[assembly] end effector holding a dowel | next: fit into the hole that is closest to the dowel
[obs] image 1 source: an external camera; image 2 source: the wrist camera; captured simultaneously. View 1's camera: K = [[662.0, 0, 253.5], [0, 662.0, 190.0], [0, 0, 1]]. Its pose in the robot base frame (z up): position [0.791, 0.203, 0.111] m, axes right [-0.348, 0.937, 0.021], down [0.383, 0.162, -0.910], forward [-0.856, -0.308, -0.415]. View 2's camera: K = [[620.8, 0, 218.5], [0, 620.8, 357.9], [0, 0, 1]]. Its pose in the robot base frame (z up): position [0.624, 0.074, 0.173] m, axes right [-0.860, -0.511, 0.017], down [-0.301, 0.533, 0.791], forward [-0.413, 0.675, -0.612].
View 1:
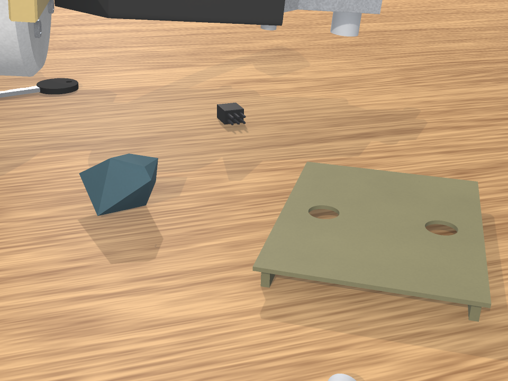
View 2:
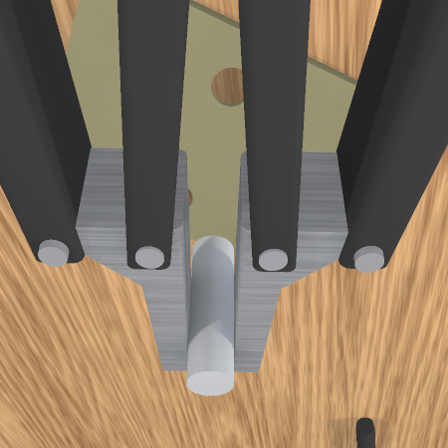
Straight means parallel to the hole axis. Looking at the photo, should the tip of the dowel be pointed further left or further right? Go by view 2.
It should be pointed further left.
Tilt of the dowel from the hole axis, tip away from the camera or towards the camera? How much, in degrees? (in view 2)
Towards, 4 deg
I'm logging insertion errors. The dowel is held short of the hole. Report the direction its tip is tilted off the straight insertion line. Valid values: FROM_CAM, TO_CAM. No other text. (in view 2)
TO_CAM
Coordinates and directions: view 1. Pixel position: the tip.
[344, 33]
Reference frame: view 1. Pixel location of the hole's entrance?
[323, 212]
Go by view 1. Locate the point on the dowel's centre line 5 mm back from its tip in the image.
[346, 17]
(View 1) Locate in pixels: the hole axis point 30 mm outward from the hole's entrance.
[329, 137]
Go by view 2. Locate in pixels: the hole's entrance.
[231, 87]
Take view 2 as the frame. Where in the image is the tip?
[213, 250]
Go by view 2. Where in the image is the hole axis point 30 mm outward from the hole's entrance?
[234, 147]
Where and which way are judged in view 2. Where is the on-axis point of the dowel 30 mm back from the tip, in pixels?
[210, 362]
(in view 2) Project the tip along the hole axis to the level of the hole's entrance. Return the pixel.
[210, 89]
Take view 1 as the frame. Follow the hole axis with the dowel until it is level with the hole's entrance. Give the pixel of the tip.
[329, 219]
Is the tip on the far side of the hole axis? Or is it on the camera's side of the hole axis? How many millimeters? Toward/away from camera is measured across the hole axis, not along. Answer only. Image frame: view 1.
Camera's side, 5.6 mm
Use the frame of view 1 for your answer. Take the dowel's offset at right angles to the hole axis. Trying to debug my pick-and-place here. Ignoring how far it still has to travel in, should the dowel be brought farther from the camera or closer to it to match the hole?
Farther
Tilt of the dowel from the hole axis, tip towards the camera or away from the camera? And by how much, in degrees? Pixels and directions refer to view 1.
0 deg
